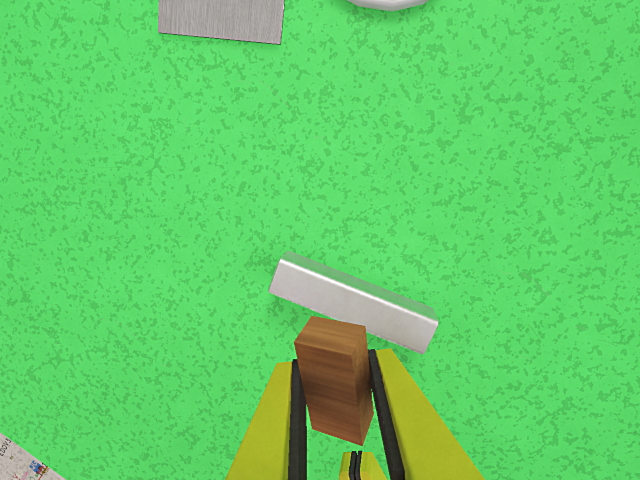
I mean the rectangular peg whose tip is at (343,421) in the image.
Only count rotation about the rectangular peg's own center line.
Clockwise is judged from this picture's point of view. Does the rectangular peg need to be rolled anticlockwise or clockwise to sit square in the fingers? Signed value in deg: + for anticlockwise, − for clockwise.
27
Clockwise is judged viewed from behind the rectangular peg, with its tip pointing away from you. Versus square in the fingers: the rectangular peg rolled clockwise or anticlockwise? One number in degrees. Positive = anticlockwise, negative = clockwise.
-27
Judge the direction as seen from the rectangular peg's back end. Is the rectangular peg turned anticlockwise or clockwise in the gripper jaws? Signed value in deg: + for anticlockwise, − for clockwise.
-27
